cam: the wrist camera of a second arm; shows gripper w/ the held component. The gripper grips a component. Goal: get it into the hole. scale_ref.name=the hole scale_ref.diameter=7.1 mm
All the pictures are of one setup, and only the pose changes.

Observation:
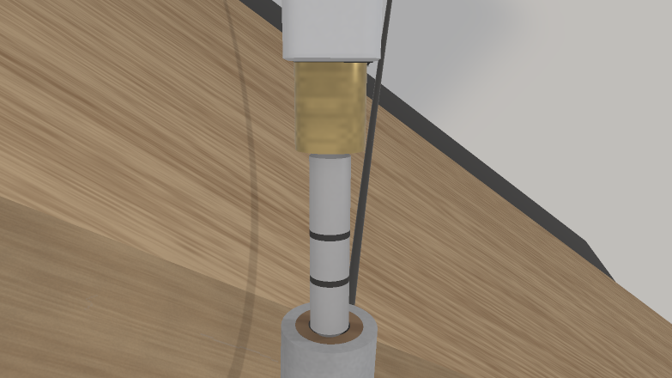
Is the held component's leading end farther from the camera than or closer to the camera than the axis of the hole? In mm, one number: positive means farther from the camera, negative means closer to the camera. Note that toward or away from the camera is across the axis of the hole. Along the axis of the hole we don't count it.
-2.3
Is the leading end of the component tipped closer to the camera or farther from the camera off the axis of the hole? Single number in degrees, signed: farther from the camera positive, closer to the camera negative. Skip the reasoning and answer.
-4
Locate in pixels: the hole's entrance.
(329, 324)
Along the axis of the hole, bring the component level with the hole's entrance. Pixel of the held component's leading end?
(329, 332)
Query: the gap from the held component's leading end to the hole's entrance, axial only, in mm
0.3 mm

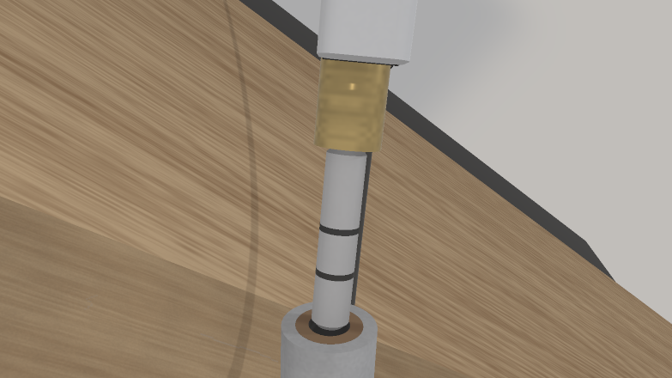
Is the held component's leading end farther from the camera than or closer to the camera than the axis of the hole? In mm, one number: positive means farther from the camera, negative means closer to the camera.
-0.4
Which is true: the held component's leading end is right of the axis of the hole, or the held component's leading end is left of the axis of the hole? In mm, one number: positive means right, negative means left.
0.0
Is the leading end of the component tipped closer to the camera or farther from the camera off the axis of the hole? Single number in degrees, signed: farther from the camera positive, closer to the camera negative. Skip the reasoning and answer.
-5
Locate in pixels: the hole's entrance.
(329, 324)
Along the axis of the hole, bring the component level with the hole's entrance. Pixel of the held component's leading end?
(329, 325)
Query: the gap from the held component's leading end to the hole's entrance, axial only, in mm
0.4 mm

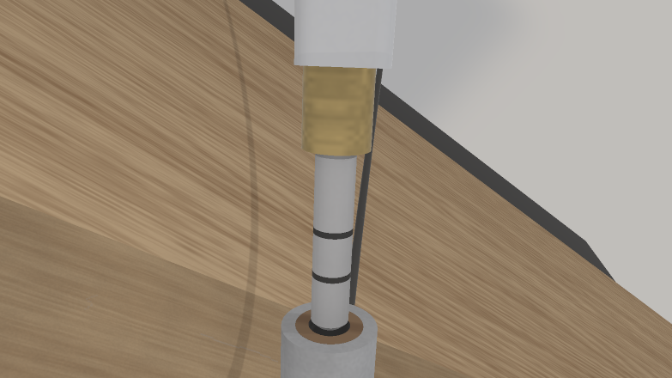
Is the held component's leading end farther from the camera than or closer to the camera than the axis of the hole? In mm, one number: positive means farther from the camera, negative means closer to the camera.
0.0
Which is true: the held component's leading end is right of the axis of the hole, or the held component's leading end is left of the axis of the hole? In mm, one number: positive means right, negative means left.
0.0
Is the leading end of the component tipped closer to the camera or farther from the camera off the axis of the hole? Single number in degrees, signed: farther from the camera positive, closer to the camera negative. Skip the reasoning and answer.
0
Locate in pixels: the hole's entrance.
(329, 324)
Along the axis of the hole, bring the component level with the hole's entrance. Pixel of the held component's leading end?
(329, 324)
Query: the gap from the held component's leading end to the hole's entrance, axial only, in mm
0.3 mm

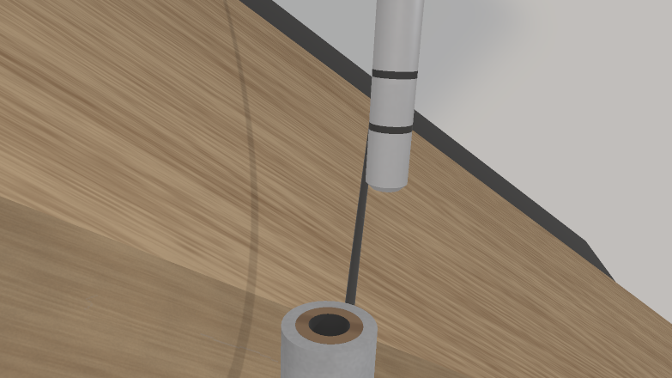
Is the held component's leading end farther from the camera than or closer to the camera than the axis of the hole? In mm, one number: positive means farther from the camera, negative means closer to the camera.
-0.4
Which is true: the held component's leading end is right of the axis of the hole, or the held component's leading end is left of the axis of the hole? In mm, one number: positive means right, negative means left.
7.9
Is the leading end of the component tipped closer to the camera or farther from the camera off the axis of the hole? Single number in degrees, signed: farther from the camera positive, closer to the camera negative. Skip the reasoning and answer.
3
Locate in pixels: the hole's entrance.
(329, 324)
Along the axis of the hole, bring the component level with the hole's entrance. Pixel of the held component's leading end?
(375, 329)
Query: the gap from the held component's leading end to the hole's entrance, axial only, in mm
24.7 mm

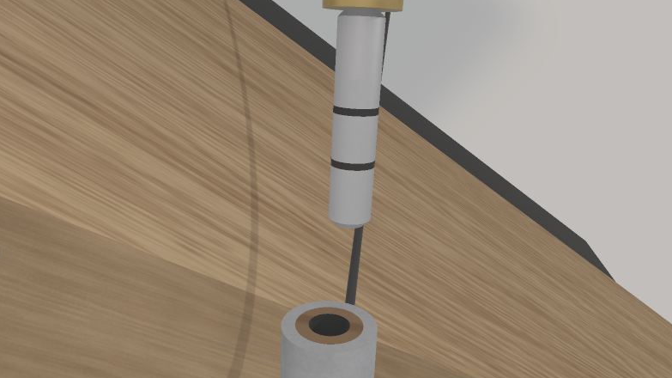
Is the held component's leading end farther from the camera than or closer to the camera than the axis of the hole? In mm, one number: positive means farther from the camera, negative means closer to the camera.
-3.5
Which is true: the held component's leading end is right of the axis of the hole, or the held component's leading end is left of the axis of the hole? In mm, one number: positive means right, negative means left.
2.4
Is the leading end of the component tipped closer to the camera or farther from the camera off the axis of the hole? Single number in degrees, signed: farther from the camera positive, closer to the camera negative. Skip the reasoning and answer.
1
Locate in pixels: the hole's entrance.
(329, 324)
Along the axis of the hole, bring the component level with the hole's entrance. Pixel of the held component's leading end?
(343, 337)
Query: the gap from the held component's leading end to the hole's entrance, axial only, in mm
19.7 mm

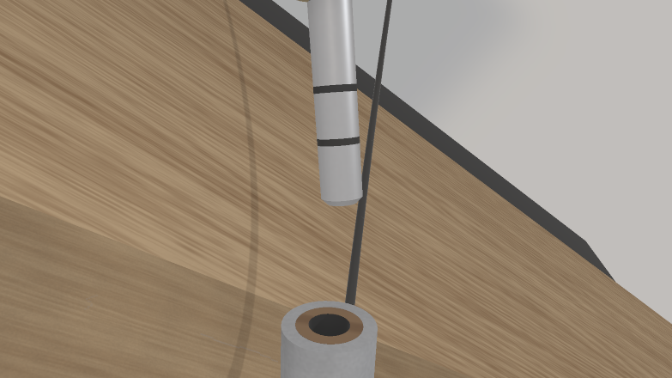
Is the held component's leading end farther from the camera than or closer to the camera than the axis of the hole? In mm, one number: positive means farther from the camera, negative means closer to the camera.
-1.8
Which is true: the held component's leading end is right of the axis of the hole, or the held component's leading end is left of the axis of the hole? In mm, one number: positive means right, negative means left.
1.3
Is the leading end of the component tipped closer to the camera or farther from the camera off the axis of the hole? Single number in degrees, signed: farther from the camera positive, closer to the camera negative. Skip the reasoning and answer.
-6
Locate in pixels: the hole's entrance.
(329, 324)
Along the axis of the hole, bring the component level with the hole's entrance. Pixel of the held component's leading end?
(336, 330)
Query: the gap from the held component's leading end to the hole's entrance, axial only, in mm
22.3 mm

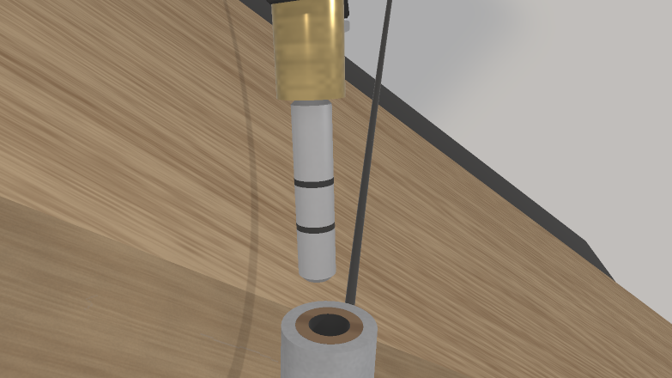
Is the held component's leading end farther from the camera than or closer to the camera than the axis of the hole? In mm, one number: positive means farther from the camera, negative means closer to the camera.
2.7
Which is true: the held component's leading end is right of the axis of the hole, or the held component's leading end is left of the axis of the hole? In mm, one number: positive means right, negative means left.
-2.3
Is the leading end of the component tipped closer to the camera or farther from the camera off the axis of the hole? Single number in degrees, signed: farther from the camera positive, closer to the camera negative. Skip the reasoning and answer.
-1
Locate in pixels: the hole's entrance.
(329, 324)
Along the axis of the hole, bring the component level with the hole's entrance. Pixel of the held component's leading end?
(316, 315)
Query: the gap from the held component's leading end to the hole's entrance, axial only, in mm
7.5 mm
